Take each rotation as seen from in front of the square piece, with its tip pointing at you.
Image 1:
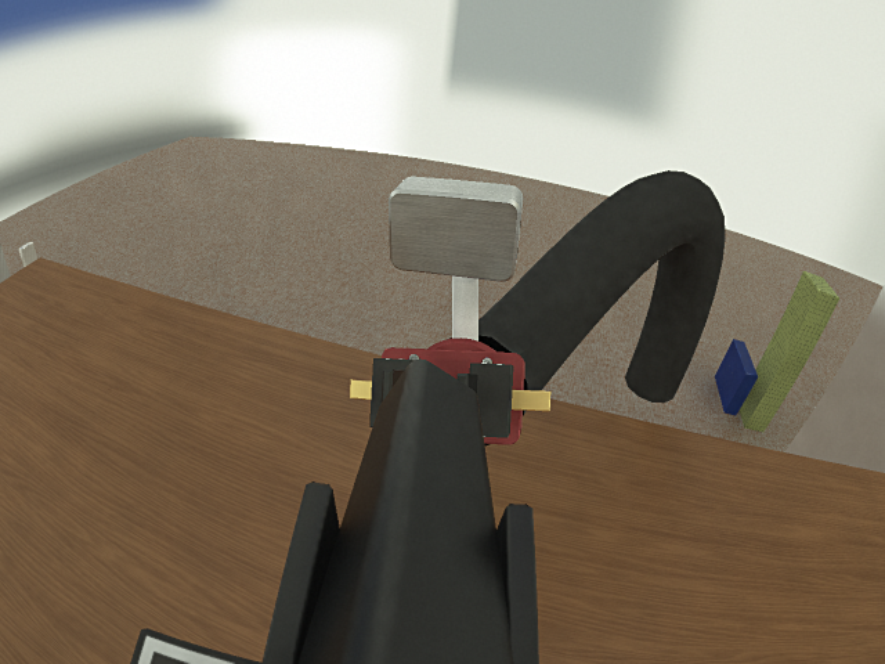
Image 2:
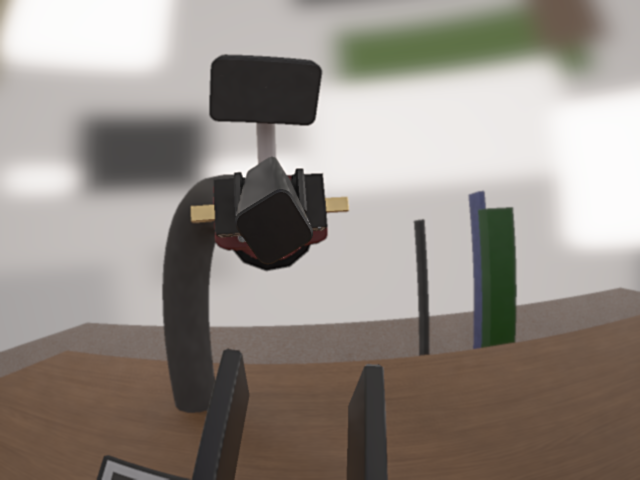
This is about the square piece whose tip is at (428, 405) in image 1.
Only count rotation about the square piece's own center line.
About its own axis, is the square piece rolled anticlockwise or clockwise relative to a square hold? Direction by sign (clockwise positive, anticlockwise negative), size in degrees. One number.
-28.3

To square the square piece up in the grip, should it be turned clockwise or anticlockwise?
Clockwise
